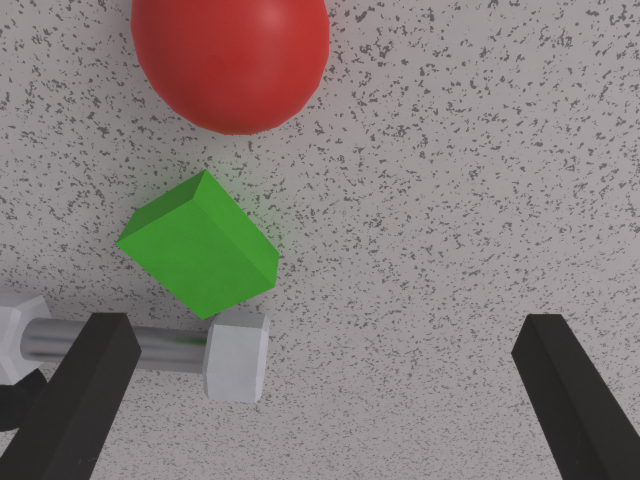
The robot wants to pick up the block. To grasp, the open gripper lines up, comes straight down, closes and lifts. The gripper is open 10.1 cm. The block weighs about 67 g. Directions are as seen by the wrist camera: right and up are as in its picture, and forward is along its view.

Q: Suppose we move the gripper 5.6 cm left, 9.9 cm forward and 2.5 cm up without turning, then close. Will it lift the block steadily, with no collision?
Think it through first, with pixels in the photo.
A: Open fingertips: (107, 238) and (312, 239)
Their height above the table: 1.3 cm
Way in: clear.
The fingers overlap it by 1.3 cm from their tips.
Width at the pads: 5.9 cm
Once gripped, the pads press on it about 15° from head-on.
Weight: about 67 g
Center of mass: (204, 248), 0.8 cm horizontally from the middle of where it's gripped
The pads can hold that.
Answer: Yes

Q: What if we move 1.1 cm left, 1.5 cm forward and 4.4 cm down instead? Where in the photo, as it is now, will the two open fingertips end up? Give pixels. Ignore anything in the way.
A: (119, 471) and (459, 474)

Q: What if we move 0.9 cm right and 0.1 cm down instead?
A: (167, 337) and (551, 338)

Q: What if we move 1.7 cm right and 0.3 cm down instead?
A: (198, 344) and (583, 346)

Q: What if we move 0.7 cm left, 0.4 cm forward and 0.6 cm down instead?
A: (112, 353) and (484, 355)

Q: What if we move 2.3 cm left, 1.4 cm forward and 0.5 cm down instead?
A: (78, 340) and (419, 341)

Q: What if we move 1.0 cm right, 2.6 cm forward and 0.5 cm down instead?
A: (198, 332) and (511, 333)

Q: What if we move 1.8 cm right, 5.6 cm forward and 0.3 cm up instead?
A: (241, 295) and (500, 296)
